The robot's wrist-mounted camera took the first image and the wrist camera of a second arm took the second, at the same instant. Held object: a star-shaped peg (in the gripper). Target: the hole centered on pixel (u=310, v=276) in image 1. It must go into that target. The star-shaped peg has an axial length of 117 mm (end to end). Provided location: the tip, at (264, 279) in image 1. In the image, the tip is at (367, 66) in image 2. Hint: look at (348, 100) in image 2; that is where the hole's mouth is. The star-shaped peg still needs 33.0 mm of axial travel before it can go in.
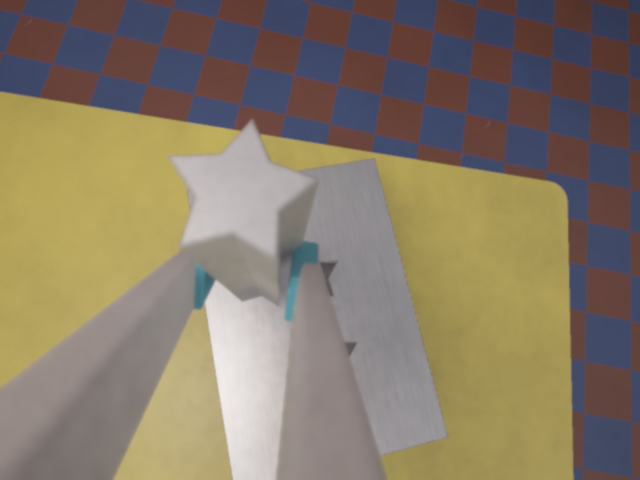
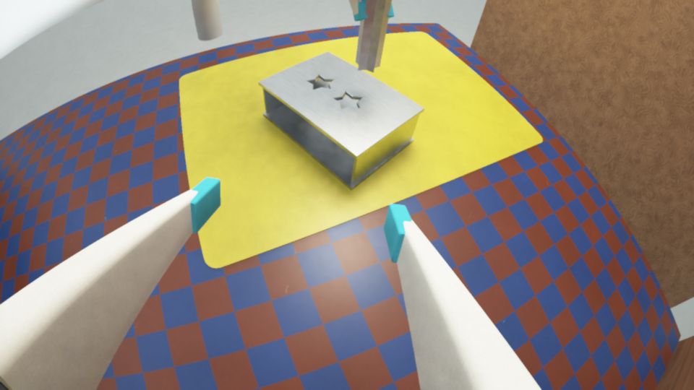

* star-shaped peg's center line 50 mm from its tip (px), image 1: (258, 259)
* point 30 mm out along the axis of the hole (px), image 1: (315, 267)
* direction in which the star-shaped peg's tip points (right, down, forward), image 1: [-0.10, 0.23, 0.97]
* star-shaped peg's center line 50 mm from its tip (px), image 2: (373, 23)
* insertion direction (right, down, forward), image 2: [-0.08, 0.56, 0.83]
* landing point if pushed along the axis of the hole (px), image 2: (363, 91)
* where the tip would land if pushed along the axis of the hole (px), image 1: (266, 287)

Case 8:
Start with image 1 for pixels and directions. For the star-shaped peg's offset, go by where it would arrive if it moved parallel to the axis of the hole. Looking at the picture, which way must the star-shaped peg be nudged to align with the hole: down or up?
Up

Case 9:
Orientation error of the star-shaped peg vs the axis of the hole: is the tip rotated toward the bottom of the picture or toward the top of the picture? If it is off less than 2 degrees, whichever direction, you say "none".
none

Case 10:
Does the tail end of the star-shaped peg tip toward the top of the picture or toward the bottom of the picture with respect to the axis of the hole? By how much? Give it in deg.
0 degrees

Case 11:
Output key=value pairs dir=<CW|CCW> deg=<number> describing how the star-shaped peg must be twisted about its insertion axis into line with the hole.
dir=CCW deg=19

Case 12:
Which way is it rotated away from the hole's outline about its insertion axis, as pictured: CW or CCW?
CW

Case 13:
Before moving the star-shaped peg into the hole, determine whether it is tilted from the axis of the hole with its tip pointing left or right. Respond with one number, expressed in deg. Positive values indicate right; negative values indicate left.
0

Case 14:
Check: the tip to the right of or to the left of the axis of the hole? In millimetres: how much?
left, 23.5 mm

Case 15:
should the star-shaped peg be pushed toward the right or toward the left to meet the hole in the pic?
toward the right
